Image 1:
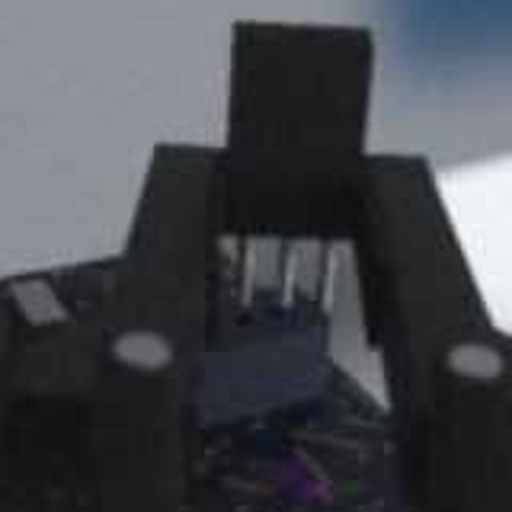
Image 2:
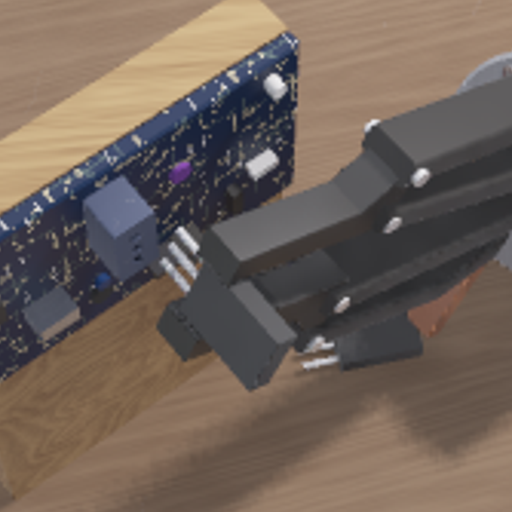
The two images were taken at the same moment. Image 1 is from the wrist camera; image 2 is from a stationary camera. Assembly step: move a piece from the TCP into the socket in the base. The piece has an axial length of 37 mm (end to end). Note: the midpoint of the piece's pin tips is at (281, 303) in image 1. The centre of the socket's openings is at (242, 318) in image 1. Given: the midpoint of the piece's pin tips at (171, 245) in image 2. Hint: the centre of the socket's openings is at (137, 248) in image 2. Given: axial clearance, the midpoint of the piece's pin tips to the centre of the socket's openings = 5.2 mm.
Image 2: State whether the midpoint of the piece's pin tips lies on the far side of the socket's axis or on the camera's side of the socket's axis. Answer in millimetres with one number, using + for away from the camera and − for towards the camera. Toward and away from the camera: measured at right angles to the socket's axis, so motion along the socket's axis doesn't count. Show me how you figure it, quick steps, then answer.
Image 2: tip at (171, 245), socket at (137, 248)
Image 1: tip at (281, 303), socket at (242, 318)
Let g be the gap along the axis, d the offset away from image 2's camera, and s the offset to the right in image 2
s ≈ 6.2 mm
In image 2 it looks 4.5 mm out along the axis: 0.91 g + 0.41 d = 4.5
In image 1 it looks 2.2 mm out along the axis: 0.83 g - 0.39 d - 0.39 s = 2.2
Solving: g = 5.2 mm, d = -0.7 mm
Answer: -0.7
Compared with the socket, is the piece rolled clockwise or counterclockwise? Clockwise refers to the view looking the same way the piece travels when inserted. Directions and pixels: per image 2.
Clockwise
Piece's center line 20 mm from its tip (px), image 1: (292, 163)
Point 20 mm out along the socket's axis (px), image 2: (190, 311)
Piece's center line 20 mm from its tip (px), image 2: (225, 309)
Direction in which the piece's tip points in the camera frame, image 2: [-0.61, -0.68, 0.40]
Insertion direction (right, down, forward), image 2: [-0.61, -0.68, 0.40]
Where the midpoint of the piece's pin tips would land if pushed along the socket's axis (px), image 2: (157, 229)
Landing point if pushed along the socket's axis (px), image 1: (279, 336)
